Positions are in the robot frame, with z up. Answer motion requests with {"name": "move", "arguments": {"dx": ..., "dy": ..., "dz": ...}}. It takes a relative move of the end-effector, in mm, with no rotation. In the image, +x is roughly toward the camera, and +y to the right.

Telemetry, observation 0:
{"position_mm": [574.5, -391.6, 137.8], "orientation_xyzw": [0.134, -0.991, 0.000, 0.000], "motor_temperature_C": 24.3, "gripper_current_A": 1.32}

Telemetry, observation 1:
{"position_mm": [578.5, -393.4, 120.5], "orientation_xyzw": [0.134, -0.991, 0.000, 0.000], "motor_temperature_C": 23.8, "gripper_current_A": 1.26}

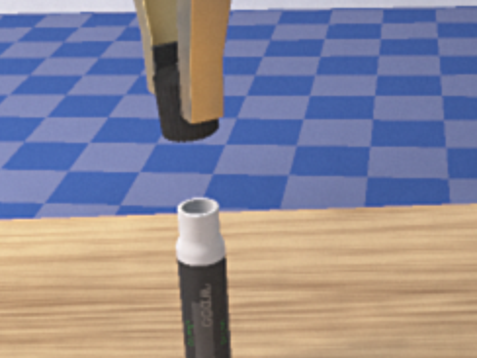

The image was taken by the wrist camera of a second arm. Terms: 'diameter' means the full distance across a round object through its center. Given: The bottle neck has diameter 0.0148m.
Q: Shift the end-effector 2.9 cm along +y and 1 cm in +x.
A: {"name": "move", "arguments": {"dx": 10.0, "dy": 29.0, "dz": 0.0}}
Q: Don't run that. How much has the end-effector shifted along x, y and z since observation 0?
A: [4.0, -1.8, -17.3]
